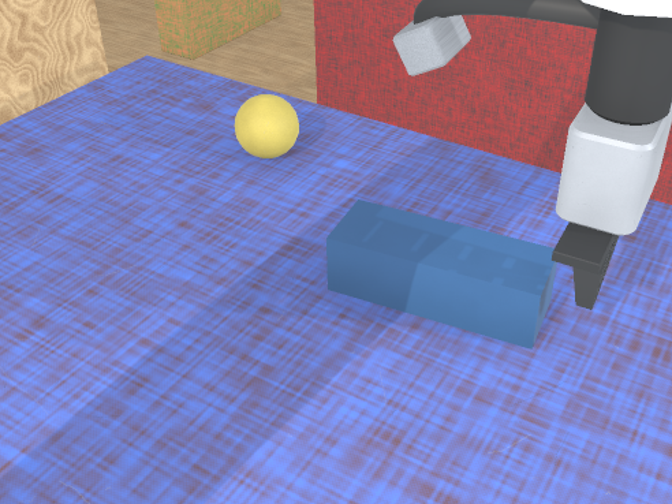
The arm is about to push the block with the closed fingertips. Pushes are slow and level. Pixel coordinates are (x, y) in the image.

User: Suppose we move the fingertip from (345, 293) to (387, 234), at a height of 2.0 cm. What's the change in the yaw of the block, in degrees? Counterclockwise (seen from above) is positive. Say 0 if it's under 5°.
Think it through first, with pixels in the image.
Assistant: In the image, it goes mostly up.
The center of mass is at (440, 270).
The push's line passes left of the center of mass.
Pushing up, left of the center of mass, turns it clockwise.
Answer: -40
